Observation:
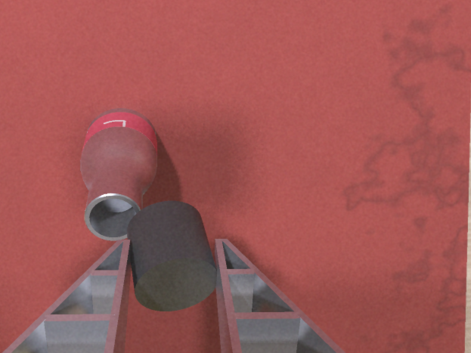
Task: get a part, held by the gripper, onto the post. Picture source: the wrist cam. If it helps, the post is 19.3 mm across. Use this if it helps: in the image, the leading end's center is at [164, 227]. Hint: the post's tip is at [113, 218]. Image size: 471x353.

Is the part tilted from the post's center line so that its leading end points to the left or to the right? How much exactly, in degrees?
Left, 9°
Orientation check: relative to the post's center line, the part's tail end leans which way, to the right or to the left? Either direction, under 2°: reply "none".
Right
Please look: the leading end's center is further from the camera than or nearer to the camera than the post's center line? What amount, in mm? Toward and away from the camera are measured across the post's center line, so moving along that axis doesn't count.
Nearer, 2 mm
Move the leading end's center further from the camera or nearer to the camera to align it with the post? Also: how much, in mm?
Further, 2 mm
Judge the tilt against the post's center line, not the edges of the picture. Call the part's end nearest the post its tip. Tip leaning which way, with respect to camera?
Toward the camera.
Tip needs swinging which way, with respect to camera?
Away from the camera.
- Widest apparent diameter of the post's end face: 58 px
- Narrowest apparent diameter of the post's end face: 47 px
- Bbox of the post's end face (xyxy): [84, 194, 141, 241]
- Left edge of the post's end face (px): [84, 218]
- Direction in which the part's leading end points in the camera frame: [-0.19, -0.56, 0.81]
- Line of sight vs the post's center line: 37°
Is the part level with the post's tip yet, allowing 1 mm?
No
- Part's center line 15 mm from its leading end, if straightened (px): [165, 259]
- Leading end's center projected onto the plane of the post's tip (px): [164, 214]
